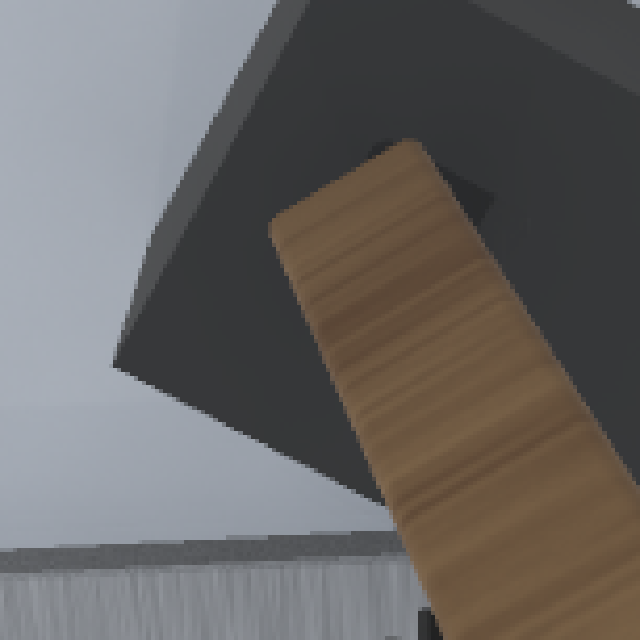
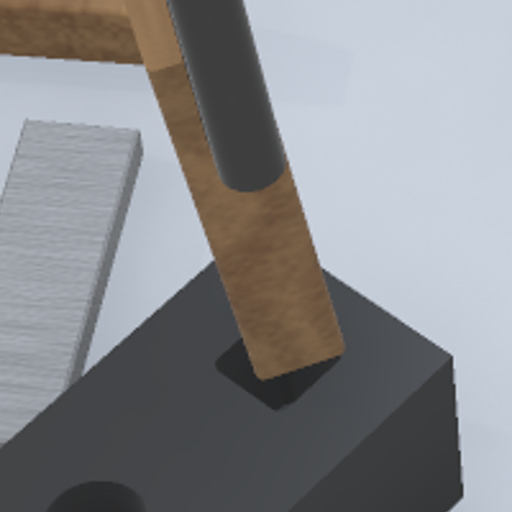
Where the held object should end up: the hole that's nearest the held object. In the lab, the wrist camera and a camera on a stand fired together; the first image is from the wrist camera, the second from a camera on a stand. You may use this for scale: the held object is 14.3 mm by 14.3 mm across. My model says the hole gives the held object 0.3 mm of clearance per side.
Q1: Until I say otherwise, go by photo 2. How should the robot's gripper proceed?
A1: Tilt the held object's tail end 5° right and 10° to the far side, pivoting on its tip. Turn it 32° counterclockwise, as seen from its tail end. Move the held object 2.5 mm left and 2.1 mm to the near side. Then slide it straight in.
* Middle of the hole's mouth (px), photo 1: (415, 251)
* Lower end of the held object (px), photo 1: (381, 250)
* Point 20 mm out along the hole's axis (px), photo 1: (413, 328)
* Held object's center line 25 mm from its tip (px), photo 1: (437, 357)
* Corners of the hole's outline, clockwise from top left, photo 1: (380, 133), (537, 218), (449, 366), (295, 284)
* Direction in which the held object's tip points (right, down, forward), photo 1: [-0.17, -0.43, 0.89]
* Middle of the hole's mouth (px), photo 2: (278, 360)
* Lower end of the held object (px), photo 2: (289, 328)
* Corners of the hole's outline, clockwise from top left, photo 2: (210, 365), (275, 306), (345, 354), (280, 414)
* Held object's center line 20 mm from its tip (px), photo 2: (269, 267)
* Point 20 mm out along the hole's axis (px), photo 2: (266, 280)
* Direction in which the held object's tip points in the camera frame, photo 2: [0.10, 0.50, 0.86]
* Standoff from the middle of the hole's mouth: 4.9 mm
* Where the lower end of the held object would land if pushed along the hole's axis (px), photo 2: (292, 347)
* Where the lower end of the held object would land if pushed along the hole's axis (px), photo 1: (382, 233)

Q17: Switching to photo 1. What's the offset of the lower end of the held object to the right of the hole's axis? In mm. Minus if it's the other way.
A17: -2.9

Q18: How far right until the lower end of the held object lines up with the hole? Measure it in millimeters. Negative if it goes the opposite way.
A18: +2.9
